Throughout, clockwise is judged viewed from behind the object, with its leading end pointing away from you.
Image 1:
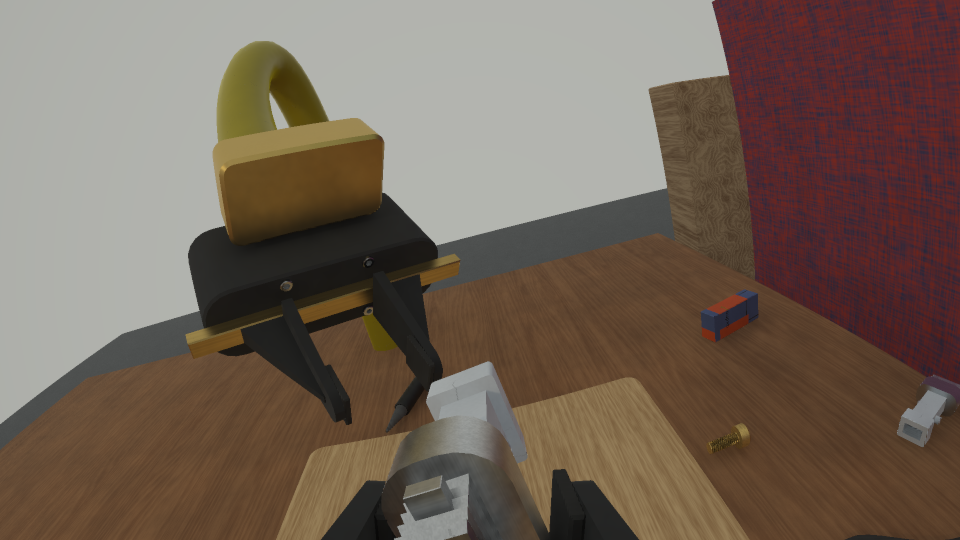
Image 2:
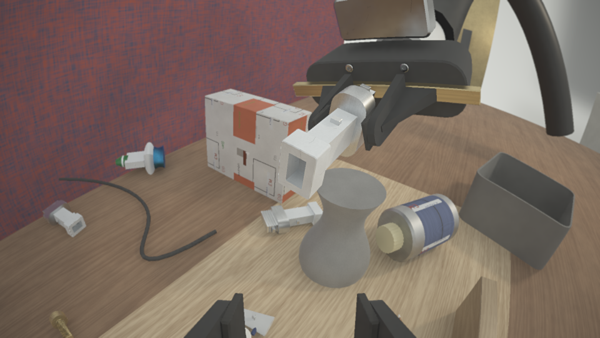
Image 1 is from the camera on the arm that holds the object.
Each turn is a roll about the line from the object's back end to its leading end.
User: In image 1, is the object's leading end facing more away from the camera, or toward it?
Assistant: away
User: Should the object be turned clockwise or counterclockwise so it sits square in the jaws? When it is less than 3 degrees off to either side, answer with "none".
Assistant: clockwise
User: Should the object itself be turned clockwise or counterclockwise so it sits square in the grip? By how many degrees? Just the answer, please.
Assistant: 22 degrees clockwise
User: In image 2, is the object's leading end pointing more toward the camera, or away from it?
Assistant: toward
